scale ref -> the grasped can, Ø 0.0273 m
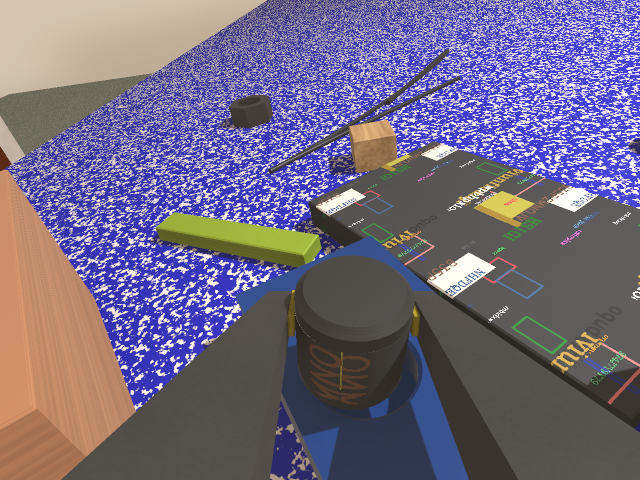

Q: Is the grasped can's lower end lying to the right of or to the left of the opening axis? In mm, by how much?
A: 4.0 mm left
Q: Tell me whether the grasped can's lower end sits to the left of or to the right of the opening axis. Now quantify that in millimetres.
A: 4.0 mm left
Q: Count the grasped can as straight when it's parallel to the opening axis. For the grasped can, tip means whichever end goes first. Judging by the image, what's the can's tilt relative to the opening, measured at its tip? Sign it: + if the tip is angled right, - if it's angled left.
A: -8.8°
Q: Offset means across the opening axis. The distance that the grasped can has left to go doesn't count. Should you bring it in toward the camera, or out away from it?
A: Out away from it
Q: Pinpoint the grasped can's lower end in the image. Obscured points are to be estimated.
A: (349, 366)
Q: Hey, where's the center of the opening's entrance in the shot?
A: (364, 366)
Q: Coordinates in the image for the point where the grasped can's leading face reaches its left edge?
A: (305, 369)
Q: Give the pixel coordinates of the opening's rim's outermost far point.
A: (357, 327)
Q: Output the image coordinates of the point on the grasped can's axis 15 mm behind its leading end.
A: (351, 328)
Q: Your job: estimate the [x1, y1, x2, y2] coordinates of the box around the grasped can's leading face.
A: [306, 332, 393, 406]
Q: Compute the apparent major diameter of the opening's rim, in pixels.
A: 105
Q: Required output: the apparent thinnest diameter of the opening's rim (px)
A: 89
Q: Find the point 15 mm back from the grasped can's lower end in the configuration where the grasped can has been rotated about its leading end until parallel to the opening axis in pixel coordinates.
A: (342, 328)
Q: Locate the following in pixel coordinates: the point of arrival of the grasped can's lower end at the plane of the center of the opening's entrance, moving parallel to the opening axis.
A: (351, 374)
